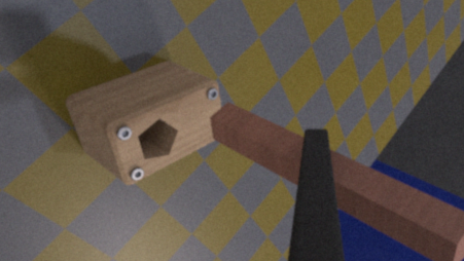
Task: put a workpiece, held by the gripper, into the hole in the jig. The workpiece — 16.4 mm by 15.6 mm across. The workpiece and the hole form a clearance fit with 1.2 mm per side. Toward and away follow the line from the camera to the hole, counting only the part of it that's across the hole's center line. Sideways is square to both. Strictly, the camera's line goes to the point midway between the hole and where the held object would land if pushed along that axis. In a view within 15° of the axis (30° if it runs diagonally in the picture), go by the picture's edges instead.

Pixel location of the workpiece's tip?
[225, 121]
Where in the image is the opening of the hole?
[158, 140]
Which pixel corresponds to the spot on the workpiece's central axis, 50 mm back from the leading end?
[317, 168]
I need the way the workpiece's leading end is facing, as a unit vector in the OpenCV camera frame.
[-0.76, -0.36, 0.54]
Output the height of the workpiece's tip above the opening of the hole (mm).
26.4 mm
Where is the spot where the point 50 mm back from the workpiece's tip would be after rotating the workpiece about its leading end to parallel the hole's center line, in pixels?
[317, 168]
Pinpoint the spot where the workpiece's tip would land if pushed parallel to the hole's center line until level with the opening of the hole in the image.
[187, 102]
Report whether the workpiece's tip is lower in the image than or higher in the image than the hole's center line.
Higher
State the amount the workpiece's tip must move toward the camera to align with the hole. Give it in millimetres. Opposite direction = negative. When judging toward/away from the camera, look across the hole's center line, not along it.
2.6
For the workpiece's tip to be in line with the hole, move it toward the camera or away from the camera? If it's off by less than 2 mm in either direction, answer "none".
Toward
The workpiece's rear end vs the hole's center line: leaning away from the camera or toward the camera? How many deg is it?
0 degrees
